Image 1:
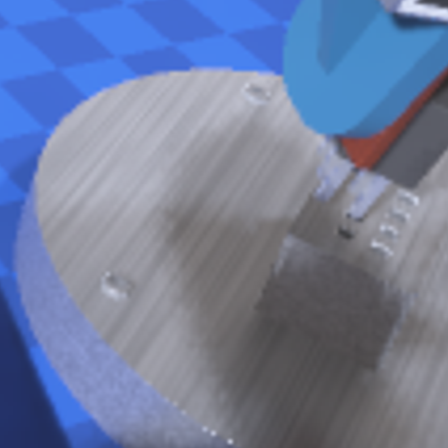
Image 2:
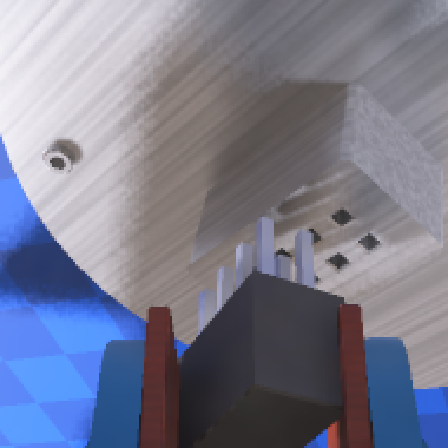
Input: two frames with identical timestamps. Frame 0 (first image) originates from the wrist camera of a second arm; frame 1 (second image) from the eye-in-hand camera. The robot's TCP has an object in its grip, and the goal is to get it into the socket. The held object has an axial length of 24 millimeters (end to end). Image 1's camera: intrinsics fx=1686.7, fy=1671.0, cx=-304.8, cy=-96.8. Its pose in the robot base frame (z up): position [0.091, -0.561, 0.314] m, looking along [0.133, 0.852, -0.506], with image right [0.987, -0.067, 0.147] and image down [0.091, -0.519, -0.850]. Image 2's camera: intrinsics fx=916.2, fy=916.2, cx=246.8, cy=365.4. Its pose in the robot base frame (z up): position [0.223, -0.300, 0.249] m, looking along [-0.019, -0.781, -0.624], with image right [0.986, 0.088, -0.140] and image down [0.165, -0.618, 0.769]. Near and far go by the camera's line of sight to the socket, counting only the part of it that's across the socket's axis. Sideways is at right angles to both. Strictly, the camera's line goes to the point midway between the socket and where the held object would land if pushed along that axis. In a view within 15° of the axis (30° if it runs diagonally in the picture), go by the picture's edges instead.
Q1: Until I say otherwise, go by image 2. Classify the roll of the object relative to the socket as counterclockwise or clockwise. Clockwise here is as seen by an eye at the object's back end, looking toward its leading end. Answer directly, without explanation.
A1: Counterclockwise
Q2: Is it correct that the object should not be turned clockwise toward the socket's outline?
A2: No
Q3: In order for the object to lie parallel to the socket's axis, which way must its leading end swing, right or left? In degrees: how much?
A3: 9° right
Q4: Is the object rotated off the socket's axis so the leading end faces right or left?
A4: Left
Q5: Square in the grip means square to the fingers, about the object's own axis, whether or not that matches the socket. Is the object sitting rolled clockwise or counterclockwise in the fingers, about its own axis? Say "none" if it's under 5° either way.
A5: Clockwise
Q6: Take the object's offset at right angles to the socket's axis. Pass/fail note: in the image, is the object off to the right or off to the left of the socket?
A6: Off to the left
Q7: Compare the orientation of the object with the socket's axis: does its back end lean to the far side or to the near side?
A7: Far side
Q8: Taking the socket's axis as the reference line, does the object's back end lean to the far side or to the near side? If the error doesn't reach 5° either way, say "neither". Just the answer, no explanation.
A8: Far side
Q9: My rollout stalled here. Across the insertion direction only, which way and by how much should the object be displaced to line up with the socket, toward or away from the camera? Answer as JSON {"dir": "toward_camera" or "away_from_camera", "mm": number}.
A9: {"dir": "away_from_camera", "mm": 2.7}
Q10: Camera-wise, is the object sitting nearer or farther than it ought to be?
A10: nearer
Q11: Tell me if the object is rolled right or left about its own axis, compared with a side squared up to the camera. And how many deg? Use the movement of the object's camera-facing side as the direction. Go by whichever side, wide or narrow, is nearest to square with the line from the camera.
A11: 28° right
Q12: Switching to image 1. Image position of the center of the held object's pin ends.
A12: (338, 172)
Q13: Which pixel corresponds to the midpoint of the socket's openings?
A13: (376, 215)
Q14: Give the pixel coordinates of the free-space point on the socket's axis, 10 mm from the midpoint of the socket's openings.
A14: (401, 162)
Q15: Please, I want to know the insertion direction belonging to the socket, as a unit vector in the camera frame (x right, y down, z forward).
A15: [-0.15, 0.85, 0.51]
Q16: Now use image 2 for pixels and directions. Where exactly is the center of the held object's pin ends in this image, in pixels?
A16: (253, 265)
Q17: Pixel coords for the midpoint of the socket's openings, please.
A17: (310, 260)
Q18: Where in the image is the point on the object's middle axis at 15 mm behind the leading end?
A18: (254, 371)
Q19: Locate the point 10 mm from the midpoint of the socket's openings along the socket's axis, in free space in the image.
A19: (301, 318)
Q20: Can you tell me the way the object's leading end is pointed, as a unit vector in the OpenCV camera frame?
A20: [0.00, -0.85, 0.52]
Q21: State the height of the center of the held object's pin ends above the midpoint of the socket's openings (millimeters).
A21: 5.2
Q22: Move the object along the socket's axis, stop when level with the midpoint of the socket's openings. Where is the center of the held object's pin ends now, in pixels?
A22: (259, 235)
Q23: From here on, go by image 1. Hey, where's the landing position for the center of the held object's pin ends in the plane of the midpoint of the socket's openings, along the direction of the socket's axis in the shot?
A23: (325, 199)
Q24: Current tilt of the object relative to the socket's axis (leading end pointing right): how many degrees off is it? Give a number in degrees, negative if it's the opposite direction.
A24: -11
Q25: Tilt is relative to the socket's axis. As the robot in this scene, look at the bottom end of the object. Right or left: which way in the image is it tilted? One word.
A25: left
